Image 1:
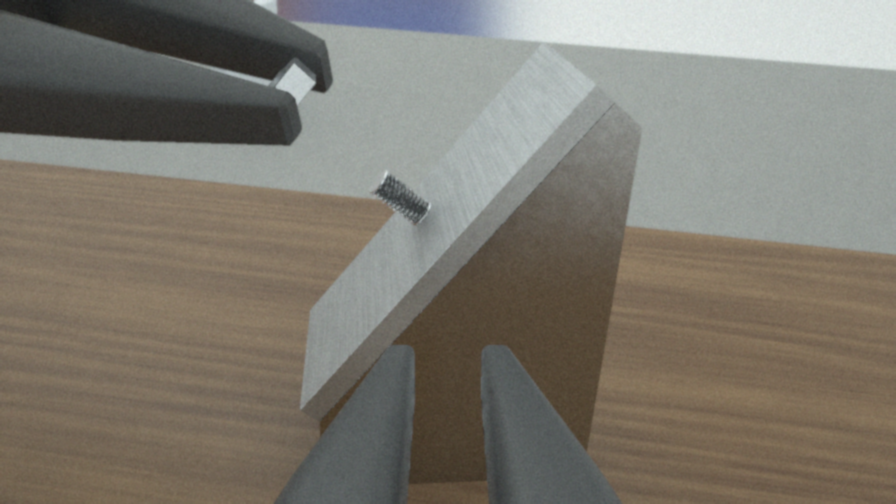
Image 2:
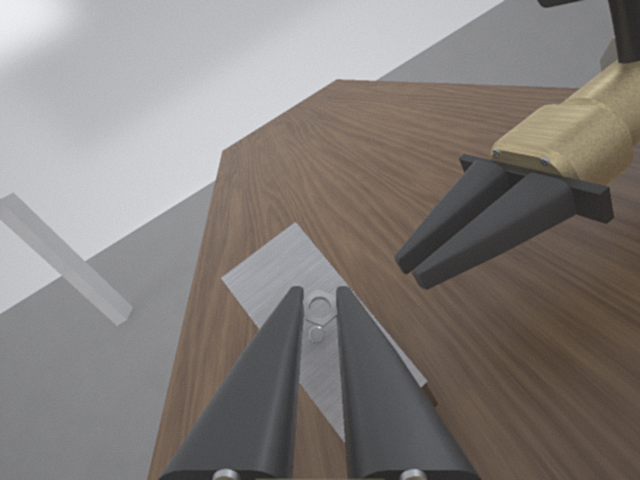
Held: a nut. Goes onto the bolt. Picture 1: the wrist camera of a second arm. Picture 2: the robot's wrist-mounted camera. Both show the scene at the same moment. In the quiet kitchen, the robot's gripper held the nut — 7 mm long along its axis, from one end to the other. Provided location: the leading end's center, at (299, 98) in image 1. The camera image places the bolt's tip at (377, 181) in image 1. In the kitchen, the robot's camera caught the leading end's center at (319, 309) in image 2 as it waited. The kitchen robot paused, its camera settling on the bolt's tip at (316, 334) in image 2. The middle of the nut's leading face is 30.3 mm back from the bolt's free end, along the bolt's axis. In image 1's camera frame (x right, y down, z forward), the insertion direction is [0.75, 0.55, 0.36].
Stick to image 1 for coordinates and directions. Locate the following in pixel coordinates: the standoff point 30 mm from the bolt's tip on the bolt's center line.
(285, 113)
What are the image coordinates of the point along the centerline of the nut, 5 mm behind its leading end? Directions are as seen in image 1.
(283, 84)
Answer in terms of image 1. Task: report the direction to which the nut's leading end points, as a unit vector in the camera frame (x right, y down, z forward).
[0.69, 0.59, 0.41]
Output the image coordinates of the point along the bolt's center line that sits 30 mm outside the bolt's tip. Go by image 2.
(318, 333)
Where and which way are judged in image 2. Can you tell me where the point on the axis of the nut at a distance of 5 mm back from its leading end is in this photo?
(319, 307)
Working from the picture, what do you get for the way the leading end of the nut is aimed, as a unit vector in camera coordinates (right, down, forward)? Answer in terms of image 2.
[0.00, 0.34, 0.94]
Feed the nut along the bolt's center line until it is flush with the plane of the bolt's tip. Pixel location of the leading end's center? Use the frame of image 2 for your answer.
(318, 315)
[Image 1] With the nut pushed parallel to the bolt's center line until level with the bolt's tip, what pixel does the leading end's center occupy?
(394, 170)
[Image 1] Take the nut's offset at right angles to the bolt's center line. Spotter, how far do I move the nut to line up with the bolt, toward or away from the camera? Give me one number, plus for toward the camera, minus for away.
-8 mm
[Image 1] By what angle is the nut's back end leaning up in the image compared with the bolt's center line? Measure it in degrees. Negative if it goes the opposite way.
+4.2
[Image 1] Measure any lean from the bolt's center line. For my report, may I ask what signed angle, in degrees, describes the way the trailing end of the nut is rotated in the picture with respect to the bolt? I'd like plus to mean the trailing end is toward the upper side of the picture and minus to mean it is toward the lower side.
+4.2°
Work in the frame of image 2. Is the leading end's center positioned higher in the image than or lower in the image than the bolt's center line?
higher
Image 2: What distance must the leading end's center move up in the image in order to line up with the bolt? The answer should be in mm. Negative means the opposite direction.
-9
